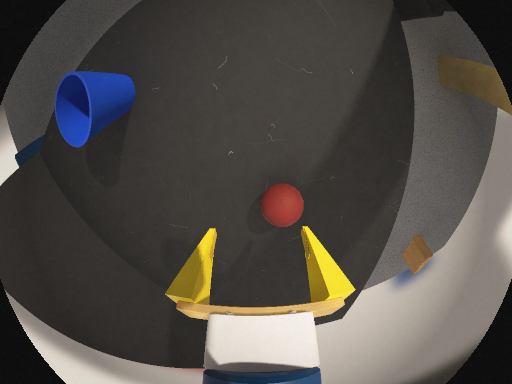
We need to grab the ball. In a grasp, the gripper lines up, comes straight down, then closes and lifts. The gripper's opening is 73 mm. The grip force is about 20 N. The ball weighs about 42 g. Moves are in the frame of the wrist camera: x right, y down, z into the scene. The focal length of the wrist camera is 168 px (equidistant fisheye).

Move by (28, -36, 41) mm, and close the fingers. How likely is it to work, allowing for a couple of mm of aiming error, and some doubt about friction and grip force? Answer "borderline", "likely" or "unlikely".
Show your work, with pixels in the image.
Open fingertips: (250, 189) and (316, 188)
Their height above the table: 29 mm
Way in: clear.
The fingers overlap it by 10 mm from their tips.
They only catch its edge, so the first finger pushes it aside.
Answer: unlikely

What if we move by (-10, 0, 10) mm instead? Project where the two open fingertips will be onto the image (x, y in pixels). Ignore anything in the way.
(207, 228) and (287, 227)

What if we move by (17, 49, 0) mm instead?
(236, 282) and (314, 277)

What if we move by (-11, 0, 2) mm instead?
(204, 229) and (288, 229)

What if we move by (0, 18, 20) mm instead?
(221, 244) and (295, 243)
